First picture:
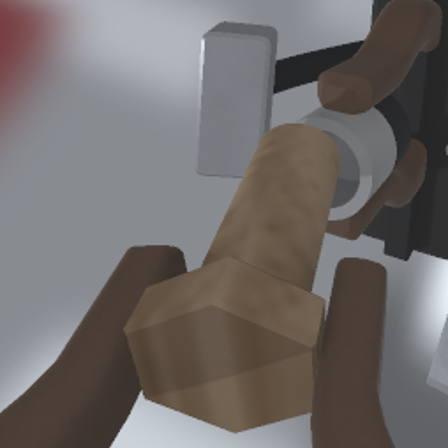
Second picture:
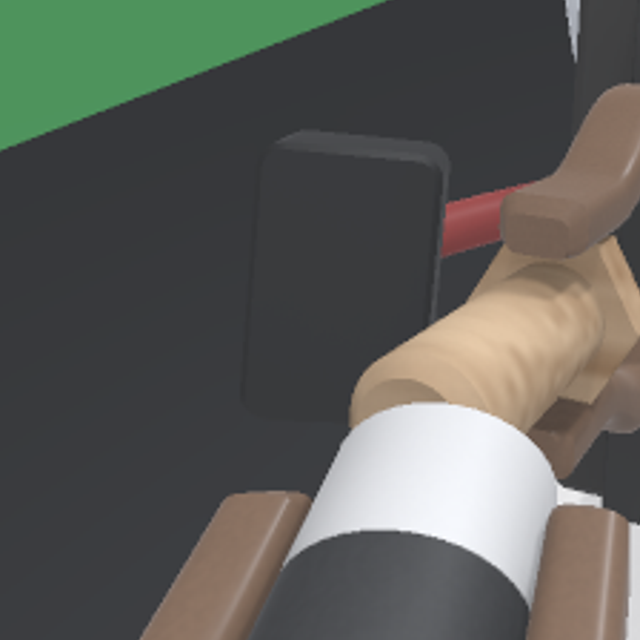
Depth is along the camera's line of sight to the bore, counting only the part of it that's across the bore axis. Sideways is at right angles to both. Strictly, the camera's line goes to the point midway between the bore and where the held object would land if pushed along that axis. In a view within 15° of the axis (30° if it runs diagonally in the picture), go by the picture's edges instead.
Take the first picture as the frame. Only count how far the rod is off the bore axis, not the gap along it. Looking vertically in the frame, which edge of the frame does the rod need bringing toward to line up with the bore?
The bottom edge
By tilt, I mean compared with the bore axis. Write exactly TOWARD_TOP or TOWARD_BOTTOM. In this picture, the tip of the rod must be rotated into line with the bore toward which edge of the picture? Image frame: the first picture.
TOWARD_BOTTOM
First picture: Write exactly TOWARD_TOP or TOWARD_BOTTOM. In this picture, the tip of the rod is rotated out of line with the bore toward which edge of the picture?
TOWARD_TOP
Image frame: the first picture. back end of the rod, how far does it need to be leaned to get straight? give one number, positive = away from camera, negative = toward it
+2°
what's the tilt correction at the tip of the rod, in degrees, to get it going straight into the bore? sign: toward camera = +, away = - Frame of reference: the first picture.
+2°
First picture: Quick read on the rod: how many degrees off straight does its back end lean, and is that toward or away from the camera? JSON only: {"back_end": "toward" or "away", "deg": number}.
{"back_end": "toward", "deg": 2}
